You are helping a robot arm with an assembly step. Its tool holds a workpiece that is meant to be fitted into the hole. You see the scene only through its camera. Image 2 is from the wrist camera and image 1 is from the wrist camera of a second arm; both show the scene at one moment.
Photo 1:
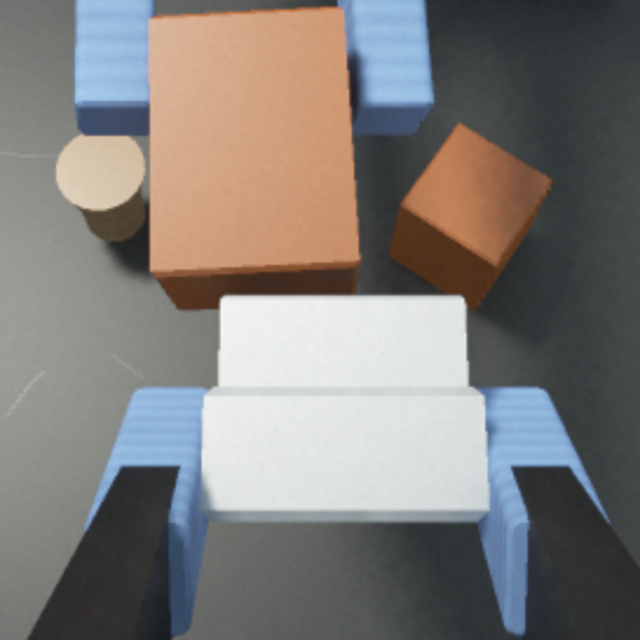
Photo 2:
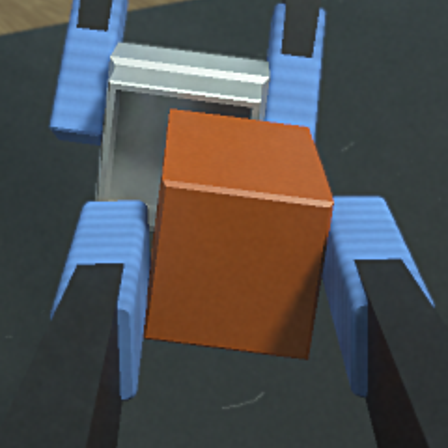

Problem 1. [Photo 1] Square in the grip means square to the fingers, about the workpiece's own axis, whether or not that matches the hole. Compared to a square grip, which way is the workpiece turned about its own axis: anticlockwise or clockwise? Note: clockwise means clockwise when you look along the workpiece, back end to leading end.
clockwise
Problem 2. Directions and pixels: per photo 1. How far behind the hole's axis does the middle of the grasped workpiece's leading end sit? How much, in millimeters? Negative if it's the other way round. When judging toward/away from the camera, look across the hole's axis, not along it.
1
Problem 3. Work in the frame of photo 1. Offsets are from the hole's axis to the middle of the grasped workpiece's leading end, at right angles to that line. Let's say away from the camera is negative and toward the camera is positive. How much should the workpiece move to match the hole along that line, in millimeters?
+1 mm
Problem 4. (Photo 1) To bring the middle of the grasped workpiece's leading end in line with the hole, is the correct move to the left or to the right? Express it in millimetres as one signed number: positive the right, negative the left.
10
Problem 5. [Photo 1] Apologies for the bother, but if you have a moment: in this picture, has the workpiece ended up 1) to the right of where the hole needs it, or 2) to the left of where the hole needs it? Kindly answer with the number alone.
2
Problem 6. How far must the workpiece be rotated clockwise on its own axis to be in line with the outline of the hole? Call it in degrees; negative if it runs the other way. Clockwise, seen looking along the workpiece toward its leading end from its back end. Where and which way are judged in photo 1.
-1
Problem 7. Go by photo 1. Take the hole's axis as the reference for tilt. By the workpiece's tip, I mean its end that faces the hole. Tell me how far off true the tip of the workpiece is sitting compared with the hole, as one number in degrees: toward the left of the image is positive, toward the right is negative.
-3°
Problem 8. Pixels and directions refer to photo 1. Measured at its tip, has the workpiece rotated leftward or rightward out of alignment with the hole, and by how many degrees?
Rightward, 3°
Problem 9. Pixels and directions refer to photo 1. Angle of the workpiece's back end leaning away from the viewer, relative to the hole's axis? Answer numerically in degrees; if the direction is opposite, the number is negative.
1
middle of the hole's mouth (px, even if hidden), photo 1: (340, 314)
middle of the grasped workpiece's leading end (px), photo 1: (260, 290)
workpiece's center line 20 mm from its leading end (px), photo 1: (255, 138)
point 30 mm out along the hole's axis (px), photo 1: (338, 85)
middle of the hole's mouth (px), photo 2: (176, 164)
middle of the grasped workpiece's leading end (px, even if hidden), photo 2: (229, 182)
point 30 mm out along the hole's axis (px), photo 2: (160, 236)
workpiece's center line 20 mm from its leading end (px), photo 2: (233, 232)
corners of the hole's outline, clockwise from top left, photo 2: (115, 89), (252, 107), (235, 237), (101, 219)
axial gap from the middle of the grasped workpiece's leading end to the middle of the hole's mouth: 3 mm
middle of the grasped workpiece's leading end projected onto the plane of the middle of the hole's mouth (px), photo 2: (230, 175)
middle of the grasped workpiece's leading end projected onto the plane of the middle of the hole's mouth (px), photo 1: (260, 315)
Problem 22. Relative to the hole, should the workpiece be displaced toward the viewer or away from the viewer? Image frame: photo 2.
Toward the viewer
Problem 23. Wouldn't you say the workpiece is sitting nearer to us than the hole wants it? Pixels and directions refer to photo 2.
No
